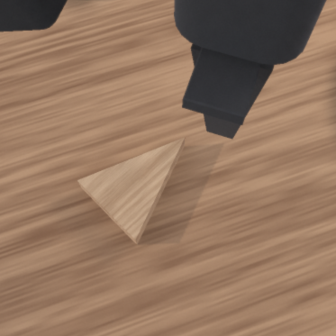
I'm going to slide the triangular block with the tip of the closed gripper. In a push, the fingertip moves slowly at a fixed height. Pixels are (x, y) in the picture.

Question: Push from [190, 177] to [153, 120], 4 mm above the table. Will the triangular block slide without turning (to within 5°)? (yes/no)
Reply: no
